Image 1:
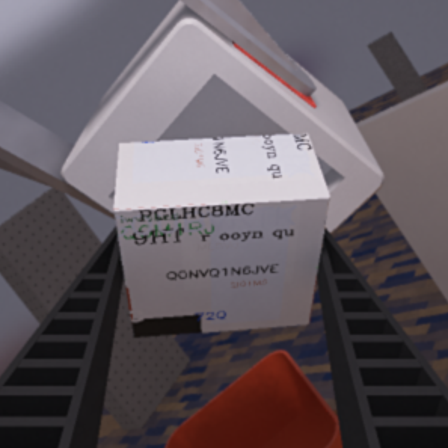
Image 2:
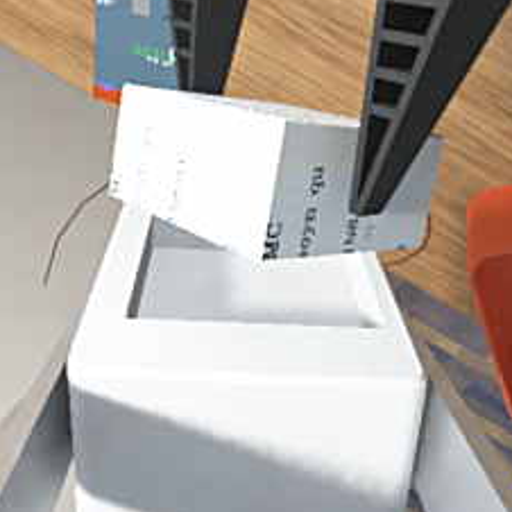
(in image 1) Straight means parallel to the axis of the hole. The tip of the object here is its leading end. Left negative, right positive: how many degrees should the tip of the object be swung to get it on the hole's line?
5°

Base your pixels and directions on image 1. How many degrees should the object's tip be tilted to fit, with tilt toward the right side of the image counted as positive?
5°

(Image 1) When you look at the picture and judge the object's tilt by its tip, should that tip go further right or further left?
The tip should go further right.

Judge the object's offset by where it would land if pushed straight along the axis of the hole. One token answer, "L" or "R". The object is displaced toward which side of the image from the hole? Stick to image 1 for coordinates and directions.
L

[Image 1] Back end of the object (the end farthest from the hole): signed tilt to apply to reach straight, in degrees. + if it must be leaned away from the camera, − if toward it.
-14°

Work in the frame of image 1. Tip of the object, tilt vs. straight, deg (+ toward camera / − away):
14°

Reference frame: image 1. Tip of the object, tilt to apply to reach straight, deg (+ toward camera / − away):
-14°
